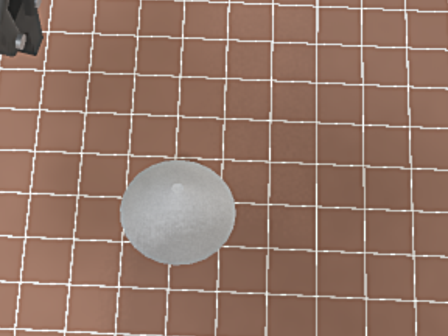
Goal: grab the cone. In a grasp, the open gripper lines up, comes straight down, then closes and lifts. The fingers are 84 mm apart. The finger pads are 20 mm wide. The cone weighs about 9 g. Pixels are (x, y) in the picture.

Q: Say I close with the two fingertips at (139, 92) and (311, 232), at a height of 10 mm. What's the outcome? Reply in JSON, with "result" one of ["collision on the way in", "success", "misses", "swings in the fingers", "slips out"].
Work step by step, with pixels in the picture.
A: Way in: clear.
Between the pads: nothing. They close 1 mm short of it.
Answer: {"result": "misses"}
